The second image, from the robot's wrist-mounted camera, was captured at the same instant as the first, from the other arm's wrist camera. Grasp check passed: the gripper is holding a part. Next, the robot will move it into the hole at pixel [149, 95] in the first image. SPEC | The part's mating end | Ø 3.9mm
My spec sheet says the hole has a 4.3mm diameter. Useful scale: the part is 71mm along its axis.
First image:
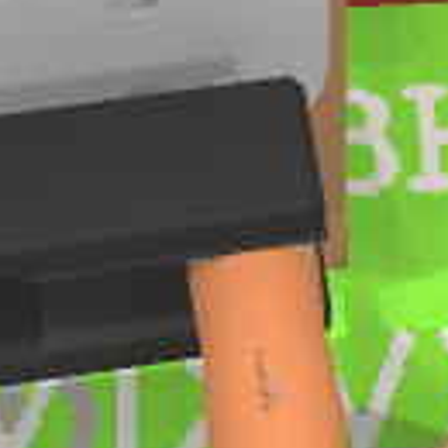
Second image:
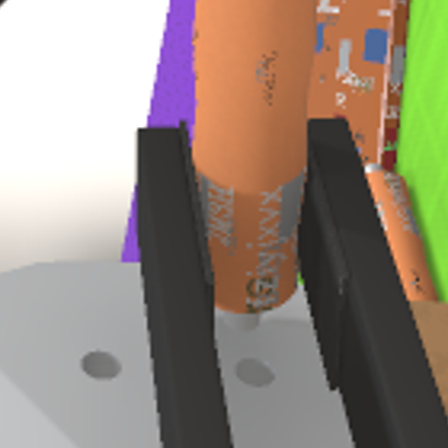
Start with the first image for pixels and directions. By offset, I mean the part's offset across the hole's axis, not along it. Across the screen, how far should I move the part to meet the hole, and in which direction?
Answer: 7 mm to the left

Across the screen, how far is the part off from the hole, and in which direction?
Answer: 7 mm to the right

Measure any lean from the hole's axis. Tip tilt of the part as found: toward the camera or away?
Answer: As found, the tip is tilted 7.4° away from the camera.
